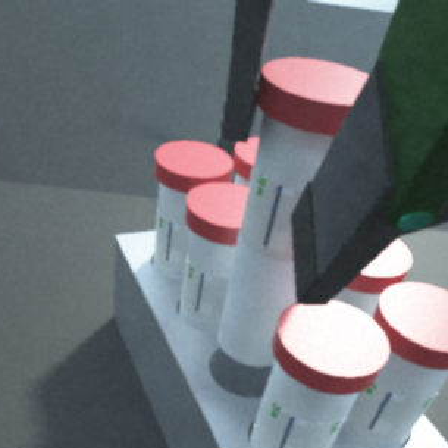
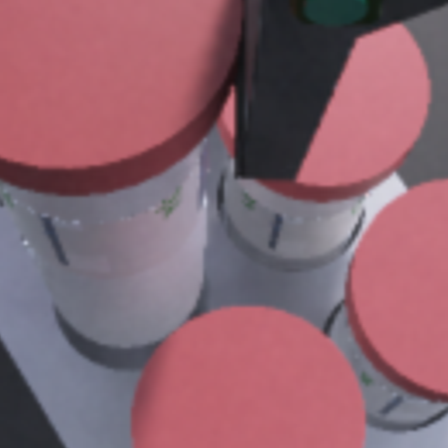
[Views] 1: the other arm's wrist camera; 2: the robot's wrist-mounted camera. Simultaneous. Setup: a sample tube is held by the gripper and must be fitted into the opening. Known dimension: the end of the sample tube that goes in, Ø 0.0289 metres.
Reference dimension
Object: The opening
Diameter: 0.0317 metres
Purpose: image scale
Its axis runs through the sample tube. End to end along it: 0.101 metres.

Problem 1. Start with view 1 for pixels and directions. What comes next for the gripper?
It's lined up and straight, so guide it straight in.
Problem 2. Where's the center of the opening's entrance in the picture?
(245, 369)
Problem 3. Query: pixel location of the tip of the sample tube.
(252, 342)
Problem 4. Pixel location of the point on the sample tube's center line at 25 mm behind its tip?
(265, 294)
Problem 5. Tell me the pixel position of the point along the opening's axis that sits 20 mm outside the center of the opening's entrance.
(254, 334)
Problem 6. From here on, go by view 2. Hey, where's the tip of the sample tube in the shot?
(126, 273)
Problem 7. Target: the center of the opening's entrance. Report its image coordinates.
(131, 294)
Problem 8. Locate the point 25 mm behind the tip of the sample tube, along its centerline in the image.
(118, 234)
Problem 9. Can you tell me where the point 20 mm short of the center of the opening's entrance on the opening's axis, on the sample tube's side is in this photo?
(125, 268)
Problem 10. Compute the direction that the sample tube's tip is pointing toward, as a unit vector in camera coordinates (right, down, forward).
[-0.08, 0.26, 0.96]
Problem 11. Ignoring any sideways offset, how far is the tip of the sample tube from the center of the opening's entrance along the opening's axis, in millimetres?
15.9 mm
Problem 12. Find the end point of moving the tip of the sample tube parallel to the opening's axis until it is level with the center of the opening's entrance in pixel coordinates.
(131, 294)
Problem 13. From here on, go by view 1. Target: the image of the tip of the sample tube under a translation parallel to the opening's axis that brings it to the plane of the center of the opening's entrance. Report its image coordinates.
(245, 369)
